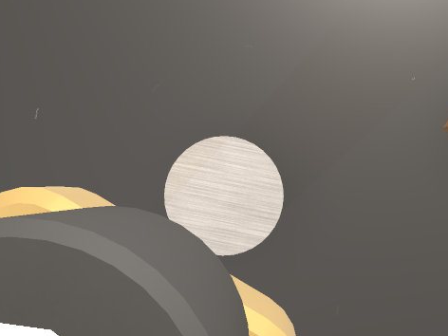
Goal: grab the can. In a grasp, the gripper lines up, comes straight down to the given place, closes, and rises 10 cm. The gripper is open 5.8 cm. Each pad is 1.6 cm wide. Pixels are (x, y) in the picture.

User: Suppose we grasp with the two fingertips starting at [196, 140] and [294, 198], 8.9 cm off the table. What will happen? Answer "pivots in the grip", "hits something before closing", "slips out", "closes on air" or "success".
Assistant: success
